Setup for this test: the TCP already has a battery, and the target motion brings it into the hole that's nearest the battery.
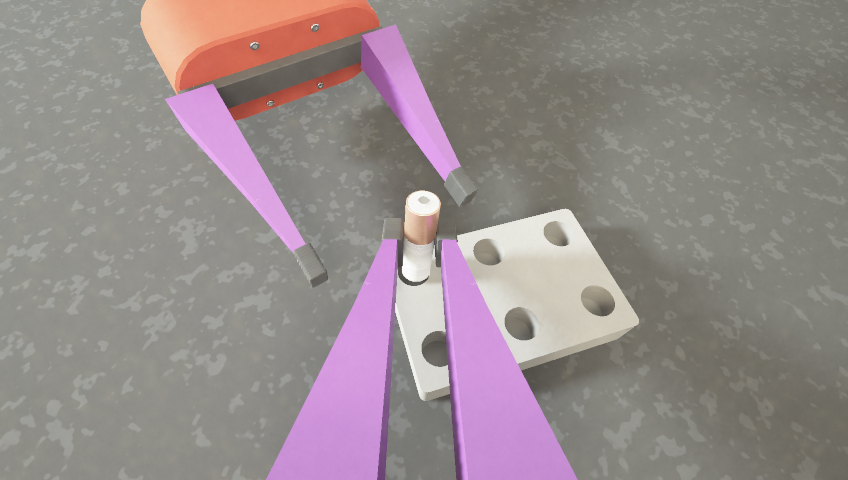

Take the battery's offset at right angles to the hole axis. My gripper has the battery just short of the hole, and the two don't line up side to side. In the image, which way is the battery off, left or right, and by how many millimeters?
Right, 1 mm

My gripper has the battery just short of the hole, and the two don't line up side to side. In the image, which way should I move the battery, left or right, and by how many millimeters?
Left, 1 mm

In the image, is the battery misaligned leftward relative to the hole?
No

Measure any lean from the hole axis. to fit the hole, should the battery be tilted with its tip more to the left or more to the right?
right

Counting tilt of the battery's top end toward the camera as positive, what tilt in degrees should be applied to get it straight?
6°

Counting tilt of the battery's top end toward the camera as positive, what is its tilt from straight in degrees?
-6°

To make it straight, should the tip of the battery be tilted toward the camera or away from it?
The tip should be tilted 6° away from the camera.
